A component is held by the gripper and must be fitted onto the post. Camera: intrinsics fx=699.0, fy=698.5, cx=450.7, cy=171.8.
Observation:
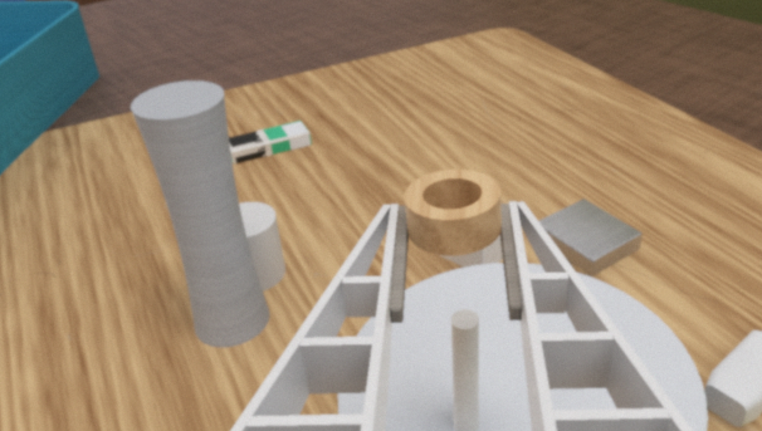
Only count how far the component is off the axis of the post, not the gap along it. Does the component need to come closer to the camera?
No.
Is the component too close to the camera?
Yes.
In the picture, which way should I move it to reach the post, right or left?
right
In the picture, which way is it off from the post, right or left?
left
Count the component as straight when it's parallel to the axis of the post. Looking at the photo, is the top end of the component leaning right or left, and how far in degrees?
Left, 2°
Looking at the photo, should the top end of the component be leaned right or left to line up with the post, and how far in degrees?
Right, 2°
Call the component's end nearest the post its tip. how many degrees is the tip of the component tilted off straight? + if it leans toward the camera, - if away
+2°
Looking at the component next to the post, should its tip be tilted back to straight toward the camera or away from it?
Its tip should be tilted back away from the camera.
